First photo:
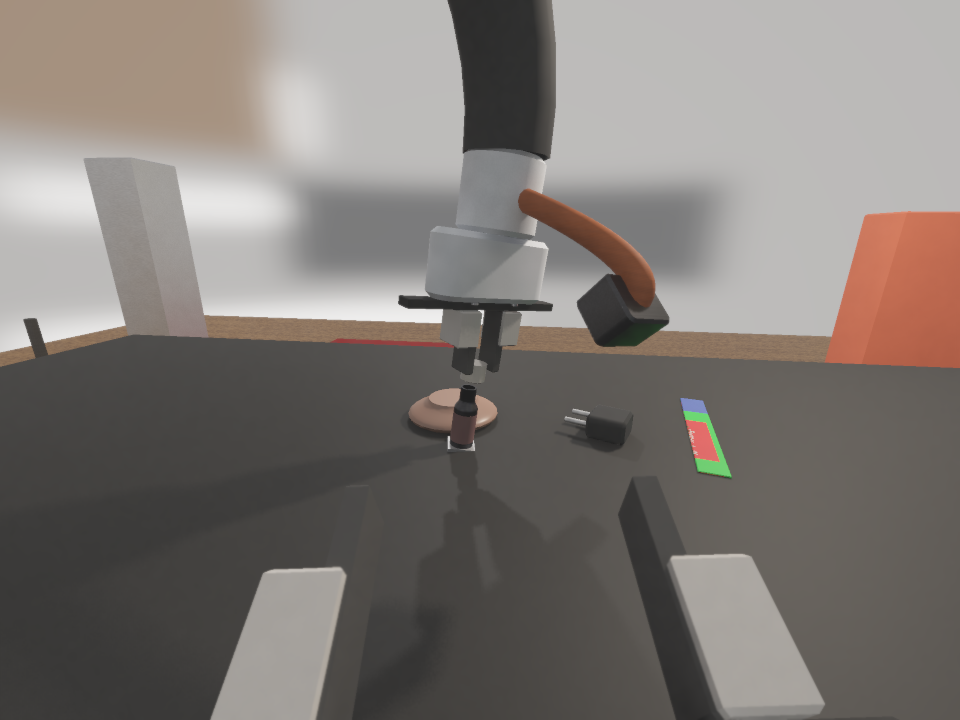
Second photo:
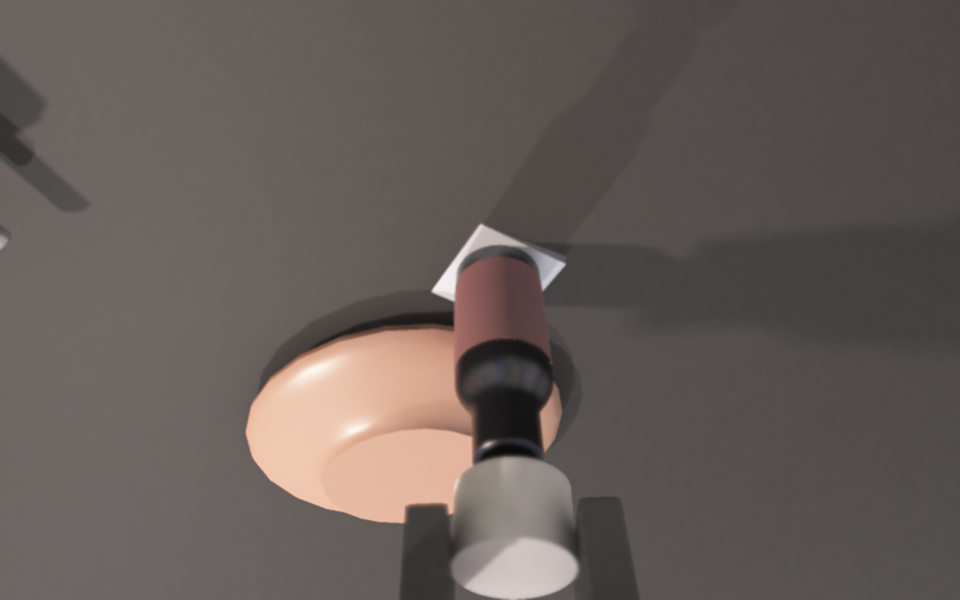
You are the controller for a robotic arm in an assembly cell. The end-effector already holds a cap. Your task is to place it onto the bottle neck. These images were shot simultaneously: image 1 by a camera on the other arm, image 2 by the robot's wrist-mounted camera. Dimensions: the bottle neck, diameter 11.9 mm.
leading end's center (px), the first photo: (472, 379)
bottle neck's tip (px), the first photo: (468, 387)
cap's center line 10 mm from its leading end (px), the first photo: (474, 366)
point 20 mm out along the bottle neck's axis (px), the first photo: (472, 361)
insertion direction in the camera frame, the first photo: [-0.14, 0.95, 0.29]
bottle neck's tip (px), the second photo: (508, 462)
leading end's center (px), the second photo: (512, 489)
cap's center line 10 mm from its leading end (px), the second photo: (513, 550)
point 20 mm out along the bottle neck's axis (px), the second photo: (515, 579)
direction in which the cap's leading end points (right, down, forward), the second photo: [0.02, -0.68, 0.73]
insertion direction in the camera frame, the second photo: [-0.02, -0.67, 0.74]
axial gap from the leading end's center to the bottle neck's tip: 7.1 mm
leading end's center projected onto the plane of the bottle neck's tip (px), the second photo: (510, 451)
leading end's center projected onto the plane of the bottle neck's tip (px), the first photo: (471, 388)
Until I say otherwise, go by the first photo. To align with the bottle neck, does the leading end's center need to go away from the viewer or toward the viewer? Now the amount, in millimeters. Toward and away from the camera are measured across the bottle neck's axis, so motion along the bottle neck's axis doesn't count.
away, 2.5 mm
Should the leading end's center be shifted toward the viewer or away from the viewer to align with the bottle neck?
away
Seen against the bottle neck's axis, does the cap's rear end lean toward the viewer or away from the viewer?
away
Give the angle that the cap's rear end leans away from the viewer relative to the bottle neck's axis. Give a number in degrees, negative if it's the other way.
2
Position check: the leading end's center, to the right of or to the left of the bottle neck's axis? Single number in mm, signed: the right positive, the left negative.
1.6
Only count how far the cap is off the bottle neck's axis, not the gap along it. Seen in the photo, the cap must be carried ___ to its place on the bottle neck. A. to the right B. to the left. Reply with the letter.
B
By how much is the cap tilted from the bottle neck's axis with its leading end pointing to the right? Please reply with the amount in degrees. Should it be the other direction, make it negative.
-1
